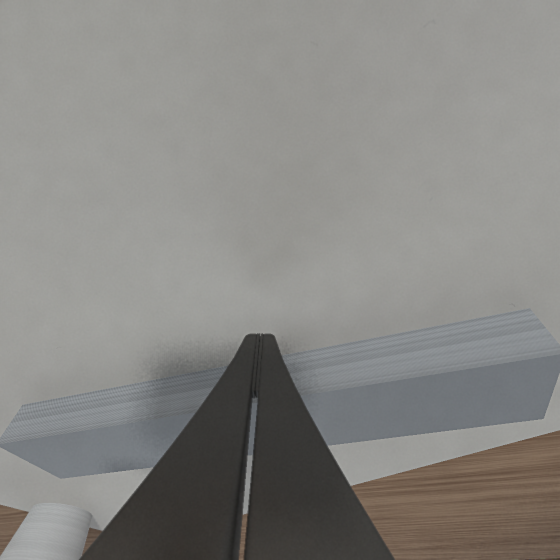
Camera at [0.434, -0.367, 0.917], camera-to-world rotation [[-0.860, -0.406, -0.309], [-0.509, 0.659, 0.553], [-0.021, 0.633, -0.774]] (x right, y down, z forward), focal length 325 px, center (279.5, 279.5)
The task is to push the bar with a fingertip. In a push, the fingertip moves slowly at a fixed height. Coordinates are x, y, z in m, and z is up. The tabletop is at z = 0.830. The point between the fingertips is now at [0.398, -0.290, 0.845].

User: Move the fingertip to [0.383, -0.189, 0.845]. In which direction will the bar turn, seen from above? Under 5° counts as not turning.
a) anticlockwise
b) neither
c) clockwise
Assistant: a

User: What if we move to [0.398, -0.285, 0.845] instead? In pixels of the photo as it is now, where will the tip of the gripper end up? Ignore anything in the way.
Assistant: [253, 345]
